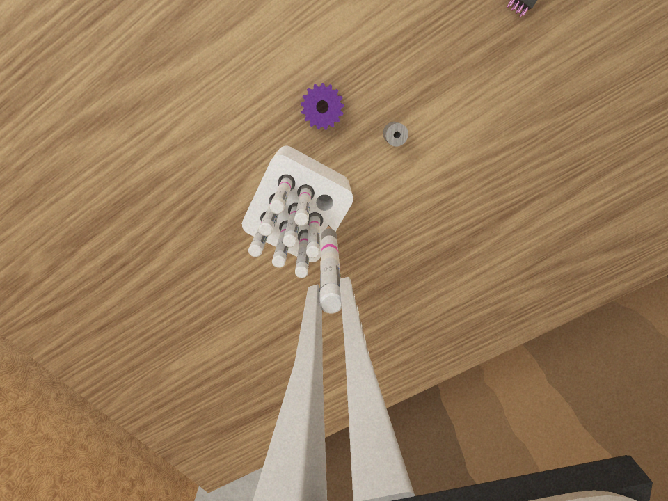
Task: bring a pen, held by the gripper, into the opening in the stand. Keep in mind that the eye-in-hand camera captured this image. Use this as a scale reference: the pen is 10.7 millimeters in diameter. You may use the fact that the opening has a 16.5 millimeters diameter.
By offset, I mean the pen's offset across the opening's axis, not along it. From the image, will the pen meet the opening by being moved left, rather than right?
Yes

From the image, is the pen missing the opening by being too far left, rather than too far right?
No

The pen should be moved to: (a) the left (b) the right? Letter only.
a

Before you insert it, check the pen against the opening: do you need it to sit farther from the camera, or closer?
Farther

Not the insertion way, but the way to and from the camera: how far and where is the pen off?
8 mm too close to the camera

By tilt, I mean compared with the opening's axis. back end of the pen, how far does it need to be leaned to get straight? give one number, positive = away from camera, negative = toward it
+2°

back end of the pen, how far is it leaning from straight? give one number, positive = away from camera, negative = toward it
-2°
